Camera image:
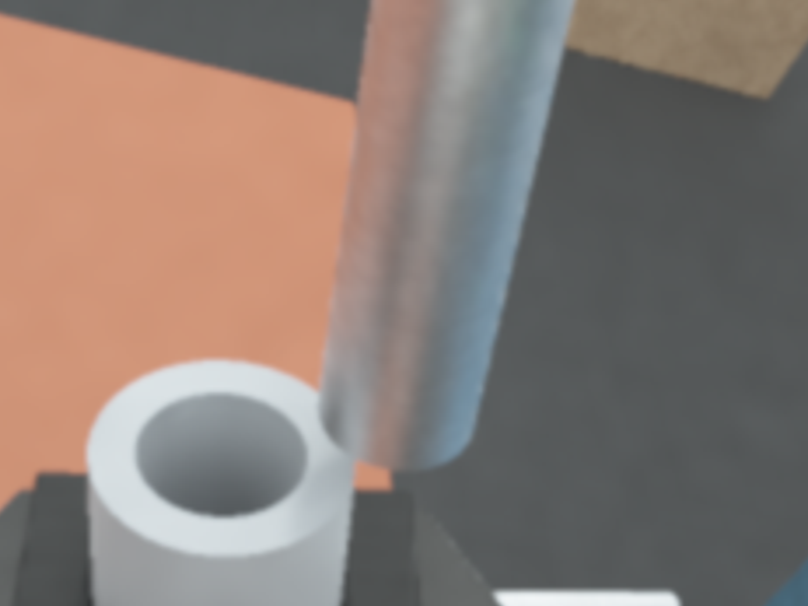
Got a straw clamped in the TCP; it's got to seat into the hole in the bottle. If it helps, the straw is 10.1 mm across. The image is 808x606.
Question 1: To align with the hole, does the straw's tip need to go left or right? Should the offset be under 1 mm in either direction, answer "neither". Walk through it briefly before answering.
Tip at (394, 412), hole at (220, 452)
Gap along the axis ≈ 3.7 mm
Pushed straight in, it lands at (389, 451)
Its miss has a component of 168.3 px right
Scale that way ≈ 15.14 px/mm
Offset = 168.3 / 15.14 = 11.1 mm
Answer: left
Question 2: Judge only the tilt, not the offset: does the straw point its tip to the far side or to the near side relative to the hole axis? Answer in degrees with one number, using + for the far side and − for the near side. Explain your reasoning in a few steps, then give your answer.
If it were straight, the straw would be seen about 45° from end-on
It's seen about 43° from end-on
Its rear end leans 45 - 43 = 2° to the near side, so its tip points to the far side
Answer: 2
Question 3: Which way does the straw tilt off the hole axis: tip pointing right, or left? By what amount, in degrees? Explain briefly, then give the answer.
Tip at (394, 412)
20 mm back along its center line: (438, 175)
If it were straight, that would be at (428, 165)
The difference has a component of 10.8 px right
At about 17.99 px/mm, that's 10.8 / 17.99 = 0.6 mm
Its rear end leans asin(0.6 / 20) = 2° that way, so its tip points left
Answer: 2° left
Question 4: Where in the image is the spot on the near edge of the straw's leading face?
(392, 470)
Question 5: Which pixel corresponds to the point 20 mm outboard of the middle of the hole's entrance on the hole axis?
(228, 219)
